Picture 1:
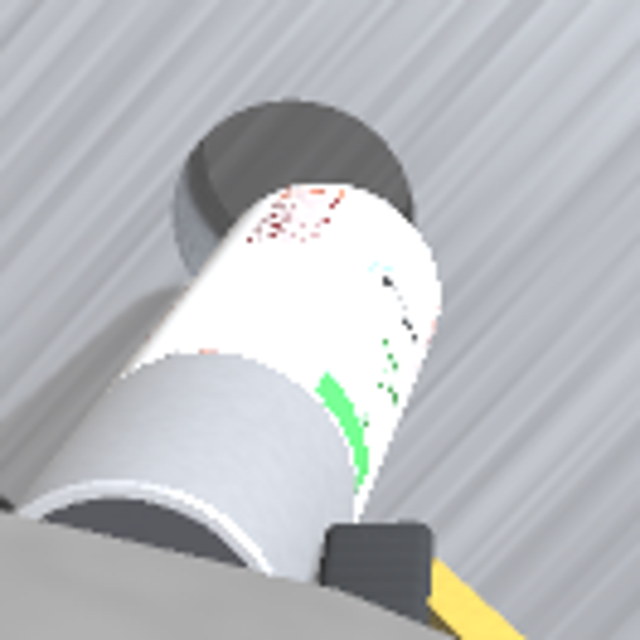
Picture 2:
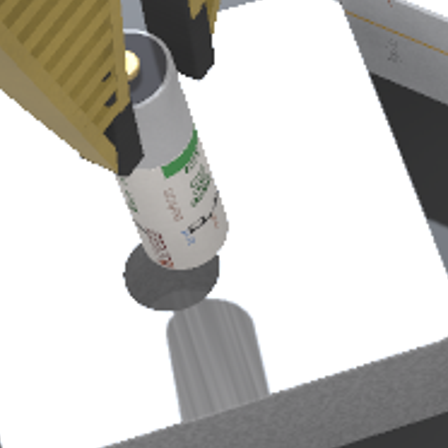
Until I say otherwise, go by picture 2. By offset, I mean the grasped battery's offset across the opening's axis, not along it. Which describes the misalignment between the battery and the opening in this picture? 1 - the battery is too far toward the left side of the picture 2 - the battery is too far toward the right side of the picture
2
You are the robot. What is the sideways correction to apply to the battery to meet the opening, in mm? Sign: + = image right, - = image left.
-3.5 mm
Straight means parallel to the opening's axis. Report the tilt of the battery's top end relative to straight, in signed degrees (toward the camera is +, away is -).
+4°
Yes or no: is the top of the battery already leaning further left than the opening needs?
yes
